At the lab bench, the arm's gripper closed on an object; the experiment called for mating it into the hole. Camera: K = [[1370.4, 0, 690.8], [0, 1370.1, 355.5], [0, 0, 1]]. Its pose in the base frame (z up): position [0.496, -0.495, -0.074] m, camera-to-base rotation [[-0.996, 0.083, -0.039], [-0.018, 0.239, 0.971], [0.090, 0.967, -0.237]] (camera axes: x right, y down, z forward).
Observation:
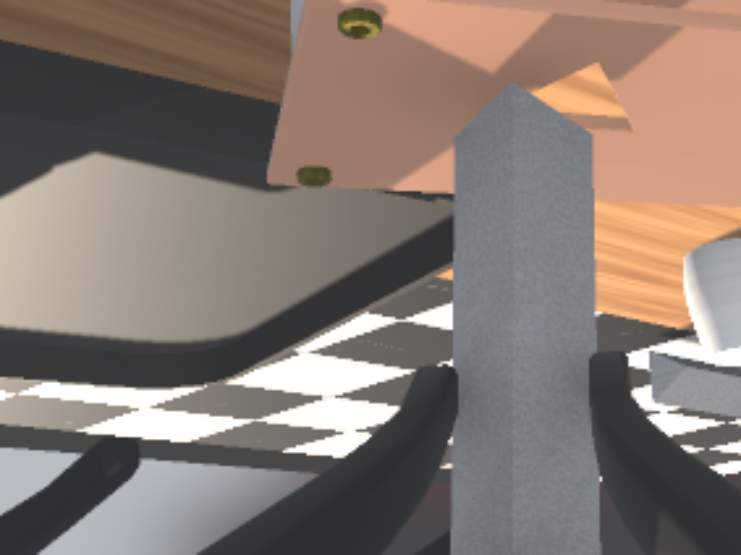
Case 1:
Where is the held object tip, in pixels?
(520, 118)
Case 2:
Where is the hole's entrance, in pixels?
(569, 106)
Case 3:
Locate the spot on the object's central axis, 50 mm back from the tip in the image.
(521, 543)
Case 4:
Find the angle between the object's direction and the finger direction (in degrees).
61°
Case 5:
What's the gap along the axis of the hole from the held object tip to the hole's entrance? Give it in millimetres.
4 mm
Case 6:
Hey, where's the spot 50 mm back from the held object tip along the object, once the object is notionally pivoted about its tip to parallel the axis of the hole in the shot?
(547, 543)
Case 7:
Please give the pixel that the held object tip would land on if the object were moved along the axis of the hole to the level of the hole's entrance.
(518, 89)
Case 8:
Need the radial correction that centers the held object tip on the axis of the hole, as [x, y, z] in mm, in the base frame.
[-5.6, 5.7, 0.0]
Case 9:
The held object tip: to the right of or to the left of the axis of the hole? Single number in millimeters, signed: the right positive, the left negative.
-6
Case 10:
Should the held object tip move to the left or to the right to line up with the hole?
Right
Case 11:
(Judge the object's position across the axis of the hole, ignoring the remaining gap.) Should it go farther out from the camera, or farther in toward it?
Farther out from the camera, 5 mm.
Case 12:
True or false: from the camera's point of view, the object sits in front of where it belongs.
True
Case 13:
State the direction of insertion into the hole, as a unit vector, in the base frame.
[0.00, 0.00, -1.00]
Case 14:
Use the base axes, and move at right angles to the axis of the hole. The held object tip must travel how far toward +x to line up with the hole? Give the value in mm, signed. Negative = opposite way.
-6
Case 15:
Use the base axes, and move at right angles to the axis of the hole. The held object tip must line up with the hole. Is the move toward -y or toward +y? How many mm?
+y, 6 mm
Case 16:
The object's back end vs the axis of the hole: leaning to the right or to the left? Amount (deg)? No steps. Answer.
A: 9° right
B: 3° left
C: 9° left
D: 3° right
B
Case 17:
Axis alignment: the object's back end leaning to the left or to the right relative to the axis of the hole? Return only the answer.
Left
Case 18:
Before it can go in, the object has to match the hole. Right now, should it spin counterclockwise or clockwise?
clockwise
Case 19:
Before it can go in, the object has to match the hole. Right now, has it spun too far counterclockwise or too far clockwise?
counterclockwise
